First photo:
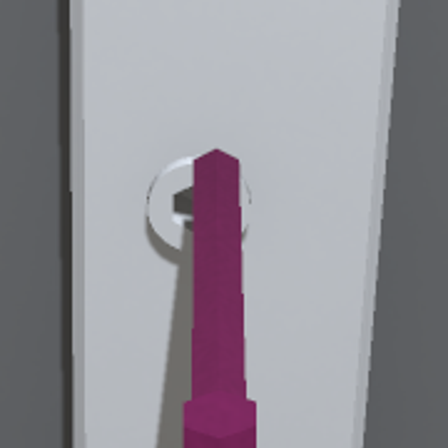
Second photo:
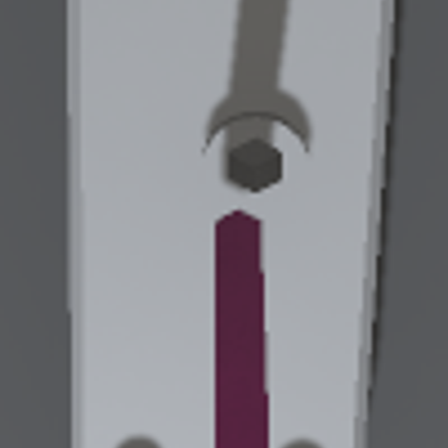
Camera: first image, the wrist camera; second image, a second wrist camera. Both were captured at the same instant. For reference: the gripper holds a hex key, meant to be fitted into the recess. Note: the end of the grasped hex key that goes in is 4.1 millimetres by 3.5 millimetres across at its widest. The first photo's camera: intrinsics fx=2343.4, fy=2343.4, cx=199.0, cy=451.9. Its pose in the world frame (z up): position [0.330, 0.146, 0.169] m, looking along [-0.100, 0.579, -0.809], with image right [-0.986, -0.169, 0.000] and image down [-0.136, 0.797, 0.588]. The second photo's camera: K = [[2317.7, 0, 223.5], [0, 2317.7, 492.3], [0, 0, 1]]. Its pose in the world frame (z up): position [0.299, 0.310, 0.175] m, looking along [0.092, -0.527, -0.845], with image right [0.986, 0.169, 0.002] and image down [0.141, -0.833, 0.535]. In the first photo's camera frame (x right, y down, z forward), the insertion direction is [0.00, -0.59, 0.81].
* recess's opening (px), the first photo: [199, 208]
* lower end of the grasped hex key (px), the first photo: [216, 170]
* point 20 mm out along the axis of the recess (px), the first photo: [199, 349]
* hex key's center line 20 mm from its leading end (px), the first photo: [218, 310]
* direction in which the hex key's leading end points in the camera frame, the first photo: [0.00, -0.59, 0.81]
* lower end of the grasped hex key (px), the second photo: [238, 231]
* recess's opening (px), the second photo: [255, 165]
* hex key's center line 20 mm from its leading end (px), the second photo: [240, 356]
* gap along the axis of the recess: 2.1 mm
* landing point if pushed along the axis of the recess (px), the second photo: [238, 219]
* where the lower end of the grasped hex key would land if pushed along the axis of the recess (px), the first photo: [216, 157]
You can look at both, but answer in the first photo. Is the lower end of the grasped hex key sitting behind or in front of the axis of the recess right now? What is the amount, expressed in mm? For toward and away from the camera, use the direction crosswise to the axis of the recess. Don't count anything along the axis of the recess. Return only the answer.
4.6 mm in front
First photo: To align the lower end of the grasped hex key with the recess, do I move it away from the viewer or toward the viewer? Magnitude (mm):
4.6 mm away
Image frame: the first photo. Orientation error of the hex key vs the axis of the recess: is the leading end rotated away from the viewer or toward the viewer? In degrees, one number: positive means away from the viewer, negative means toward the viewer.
0
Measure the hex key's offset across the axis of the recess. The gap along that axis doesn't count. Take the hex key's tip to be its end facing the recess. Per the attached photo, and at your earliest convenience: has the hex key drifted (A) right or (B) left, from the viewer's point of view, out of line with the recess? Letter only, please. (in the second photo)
B
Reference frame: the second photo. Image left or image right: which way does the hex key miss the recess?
Image left
